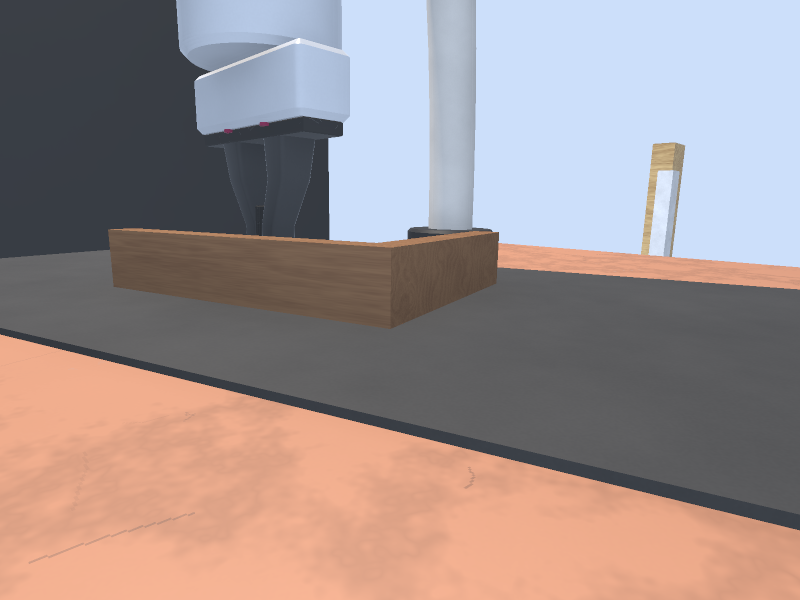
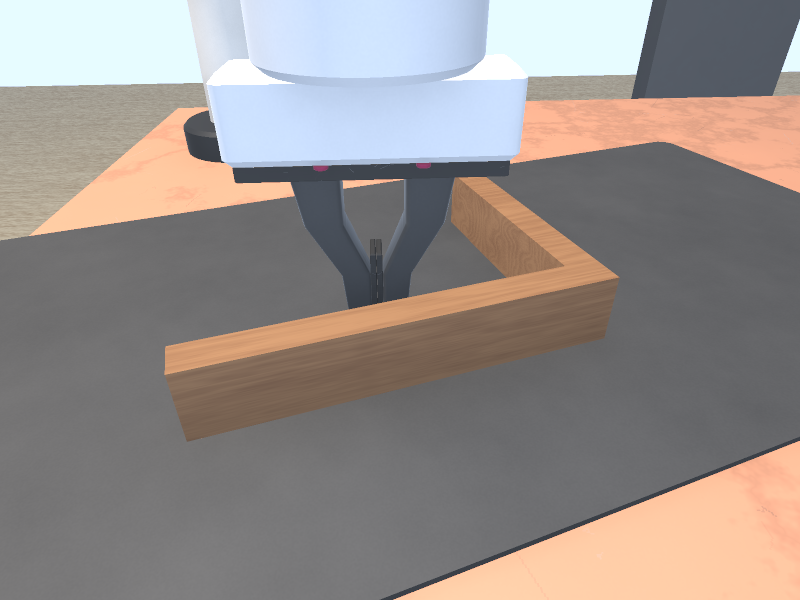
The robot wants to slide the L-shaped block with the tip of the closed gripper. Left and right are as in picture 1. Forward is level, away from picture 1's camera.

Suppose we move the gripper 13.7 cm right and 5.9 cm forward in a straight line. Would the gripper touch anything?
Yes
